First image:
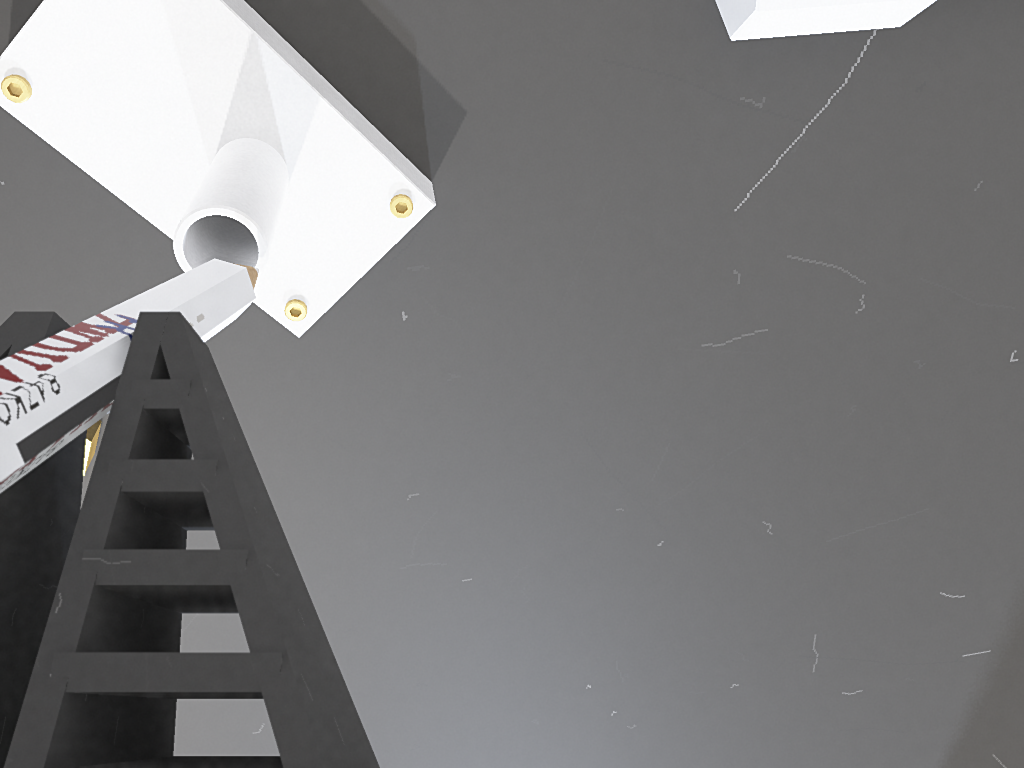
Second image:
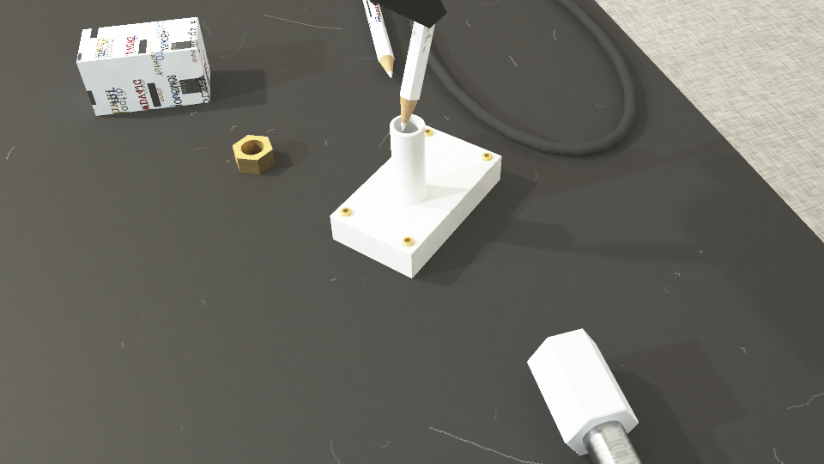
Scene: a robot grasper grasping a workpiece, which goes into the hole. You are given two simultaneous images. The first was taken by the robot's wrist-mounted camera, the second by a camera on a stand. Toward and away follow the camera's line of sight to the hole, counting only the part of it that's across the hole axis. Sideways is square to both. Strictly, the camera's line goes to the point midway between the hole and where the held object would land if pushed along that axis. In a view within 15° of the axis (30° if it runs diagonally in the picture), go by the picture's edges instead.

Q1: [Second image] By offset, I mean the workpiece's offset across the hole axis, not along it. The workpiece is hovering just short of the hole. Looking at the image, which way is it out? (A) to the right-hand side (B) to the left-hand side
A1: B
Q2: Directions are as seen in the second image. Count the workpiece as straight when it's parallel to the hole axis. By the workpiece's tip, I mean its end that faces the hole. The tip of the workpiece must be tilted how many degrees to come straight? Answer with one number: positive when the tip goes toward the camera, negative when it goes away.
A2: -10.2°
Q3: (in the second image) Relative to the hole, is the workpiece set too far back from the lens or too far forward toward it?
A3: Too far forward toward the lens, 6.2 mm.
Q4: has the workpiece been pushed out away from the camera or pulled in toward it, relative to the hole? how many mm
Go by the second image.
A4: pulled in toward the camera, 6.2 mm
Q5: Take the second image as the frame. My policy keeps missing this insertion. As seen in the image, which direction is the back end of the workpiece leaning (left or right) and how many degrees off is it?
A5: Right, 12.2 degrees
